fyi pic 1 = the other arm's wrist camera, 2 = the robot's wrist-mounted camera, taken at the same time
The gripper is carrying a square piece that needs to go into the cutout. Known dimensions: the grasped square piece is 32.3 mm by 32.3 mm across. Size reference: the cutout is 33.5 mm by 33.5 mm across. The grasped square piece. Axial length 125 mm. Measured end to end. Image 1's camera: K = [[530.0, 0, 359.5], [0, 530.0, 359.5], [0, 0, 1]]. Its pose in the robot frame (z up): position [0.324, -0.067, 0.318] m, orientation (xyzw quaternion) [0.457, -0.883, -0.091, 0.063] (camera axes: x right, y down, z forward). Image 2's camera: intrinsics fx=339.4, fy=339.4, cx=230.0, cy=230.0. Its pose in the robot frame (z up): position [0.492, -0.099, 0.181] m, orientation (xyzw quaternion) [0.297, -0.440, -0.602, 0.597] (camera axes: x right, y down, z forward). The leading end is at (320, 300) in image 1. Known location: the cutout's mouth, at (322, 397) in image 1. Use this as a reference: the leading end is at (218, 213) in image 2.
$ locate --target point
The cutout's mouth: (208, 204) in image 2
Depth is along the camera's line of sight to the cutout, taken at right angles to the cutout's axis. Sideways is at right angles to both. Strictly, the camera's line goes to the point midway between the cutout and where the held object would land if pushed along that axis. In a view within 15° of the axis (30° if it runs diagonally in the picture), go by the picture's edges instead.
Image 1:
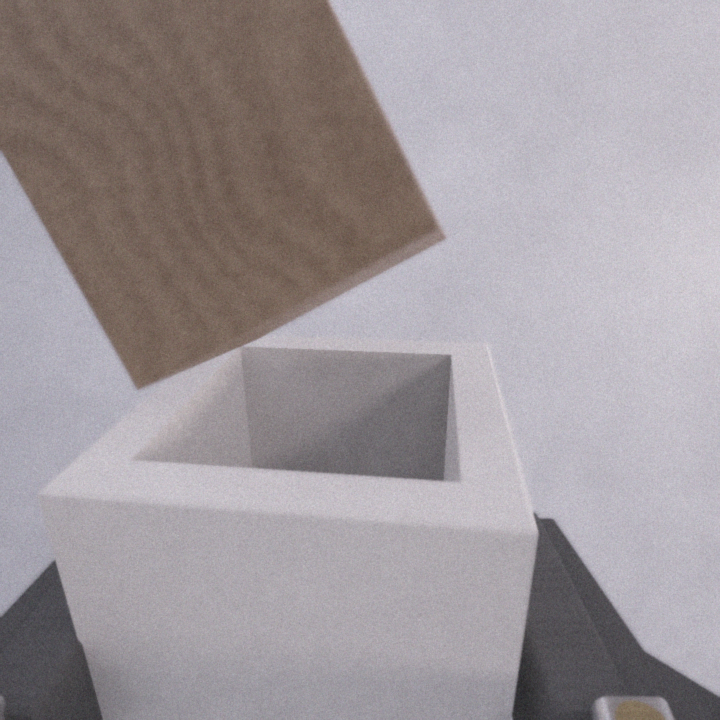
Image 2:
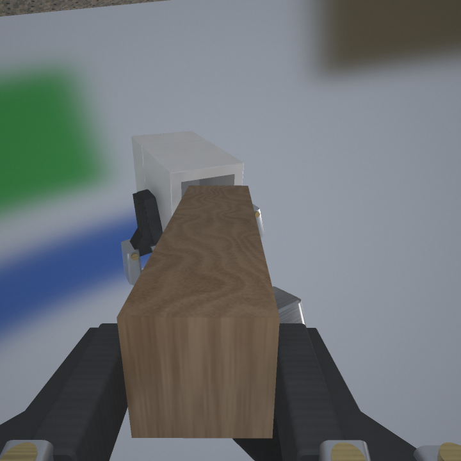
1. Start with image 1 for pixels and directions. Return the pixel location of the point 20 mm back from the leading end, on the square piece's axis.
(239, 145)

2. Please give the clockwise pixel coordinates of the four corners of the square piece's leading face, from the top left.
(137, 391), (439, 227), (447, 238), (258, 339)

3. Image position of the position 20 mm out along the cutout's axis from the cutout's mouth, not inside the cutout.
(316, 238)

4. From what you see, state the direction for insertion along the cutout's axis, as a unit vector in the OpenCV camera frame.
[0.01, 0.93, 0.37]

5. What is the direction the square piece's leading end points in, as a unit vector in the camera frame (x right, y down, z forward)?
[0.46, 0.88, 0.09]

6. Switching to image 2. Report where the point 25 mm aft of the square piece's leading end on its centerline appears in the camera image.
(217, 228)

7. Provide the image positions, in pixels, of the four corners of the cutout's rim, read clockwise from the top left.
(181, 182), (234, 173), (231, 223), (182, 234)

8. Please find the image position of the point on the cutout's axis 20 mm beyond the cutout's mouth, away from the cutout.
(224, 219)

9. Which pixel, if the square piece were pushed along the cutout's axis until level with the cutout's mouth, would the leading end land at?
(208, 204)

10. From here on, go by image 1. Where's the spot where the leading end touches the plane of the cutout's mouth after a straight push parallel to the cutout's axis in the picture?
(324, 397)

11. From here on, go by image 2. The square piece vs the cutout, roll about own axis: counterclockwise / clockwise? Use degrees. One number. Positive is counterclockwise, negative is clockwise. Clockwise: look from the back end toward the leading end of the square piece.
0

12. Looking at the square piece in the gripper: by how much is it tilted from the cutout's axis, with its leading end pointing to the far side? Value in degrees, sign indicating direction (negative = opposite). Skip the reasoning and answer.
+28

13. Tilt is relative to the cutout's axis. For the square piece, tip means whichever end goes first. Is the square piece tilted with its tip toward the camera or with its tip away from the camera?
It's tilted 28° with its tip away from the camera.
